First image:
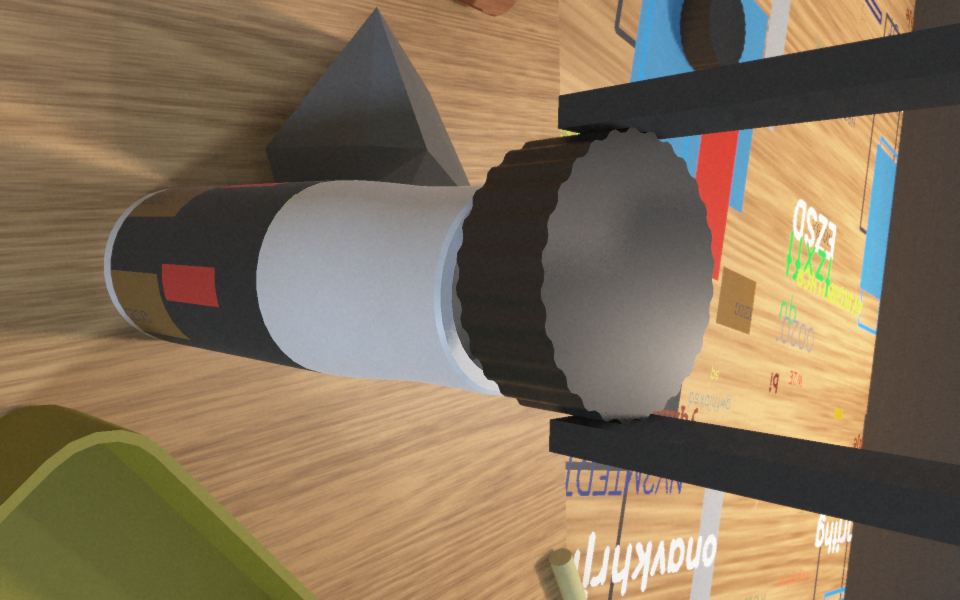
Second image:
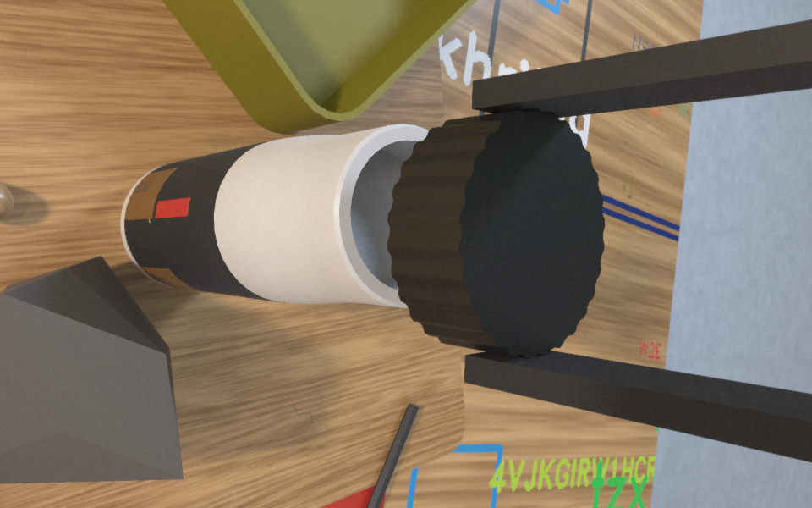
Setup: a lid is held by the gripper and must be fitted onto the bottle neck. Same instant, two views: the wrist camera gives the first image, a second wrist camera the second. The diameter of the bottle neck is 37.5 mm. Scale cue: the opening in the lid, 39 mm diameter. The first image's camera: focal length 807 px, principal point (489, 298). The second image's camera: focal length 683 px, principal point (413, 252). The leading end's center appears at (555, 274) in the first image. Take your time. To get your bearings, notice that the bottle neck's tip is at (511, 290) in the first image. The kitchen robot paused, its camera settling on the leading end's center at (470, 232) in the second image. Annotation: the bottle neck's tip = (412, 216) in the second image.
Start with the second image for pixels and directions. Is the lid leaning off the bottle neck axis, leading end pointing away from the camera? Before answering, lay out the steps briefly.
Leading end at (470, 232)
10 mm back along its center line: (512, 233)
If it were straight, that would be at (509, 232)
The difference has a component of 2.6 px away from the camera
At about 3.64 px/mm, that's 2.6 / 3.64 = 0.7 mm
Its back end leans asin(0.7 / 10) = 4° that way, so its leading end points towards the camera
So: no
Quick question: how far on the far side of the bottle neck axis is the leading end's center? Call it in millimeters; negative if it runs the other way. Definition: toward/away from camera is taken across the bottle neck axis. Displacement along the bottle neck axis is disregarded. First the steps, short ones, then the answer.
The second image: leading end at (470, 232), bottle neck at (412, 216)
The first image: leading end at (555, 274), bottle neck at (511, 290)
Let g be the gap along the axis, d the offset away from the second image's camera, and s the offset downward in the second image
s ≈ 3.6 mm
In the second image it looks 11.1 mm out along the axis: 0.65 g + 0.76 d - 0.01 s = 11.1
In the first image it looks 6.9 mm out along the axis: 0.77 g - 0.63 d - 0.06 s = 6.9
Solving: g = 12.5 mm, d = 4.0 mm
So: 4.0
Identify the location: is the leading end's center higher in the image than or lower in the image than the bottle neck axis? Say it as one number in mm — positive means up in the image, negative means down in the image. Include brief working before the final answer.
Leading end at (470, 232), bottle neck at (412, 216)
Gap along the axis ≈ 12.5 mm
Pushed straight on, it lands at (427, 233)
Its miss has a component of 17.3 px down in the image
Scale that way ≈ 4.87 px/mm
Offset = 17.3 / 4.87 = 3.6 mm
So: -3.6
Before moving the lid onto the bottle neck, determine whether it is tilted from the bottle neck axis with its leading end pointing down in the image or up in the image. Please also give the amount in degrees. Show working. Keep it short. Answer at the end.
Leading end at (470, 232)
10 mm back along its center line: (512, 233)
If it were straight, that would be at (509, 232)
The difference has a component of 1.6 px down in the image
At about 5.47 px/mm, that's 1.6 / 5.47 = 0.3 mm
Its back end leans asin(0.3 / 10) = 2° that way, so its leading end points up in the image
So: up, 2 degrees
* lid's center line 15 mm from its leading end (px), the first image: (631, 276)
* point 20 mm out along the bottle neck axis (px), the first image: (606, 298)
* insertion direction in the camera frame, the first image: [-0.75, -0.07, 0.65]
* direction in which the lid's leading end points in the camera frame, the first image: [-0.70, -0.04, 0.71]
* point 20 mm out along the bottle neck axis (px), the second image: (483, 213)
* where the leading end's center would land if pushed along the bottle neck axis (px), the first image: (497, 271)
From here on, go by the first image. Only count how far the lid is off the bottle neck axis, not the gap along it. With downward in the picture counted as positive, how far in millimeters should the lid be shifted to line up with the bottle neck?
+3.2 mm
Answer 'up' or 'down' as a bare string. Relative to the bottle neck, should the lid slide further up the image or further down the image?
down
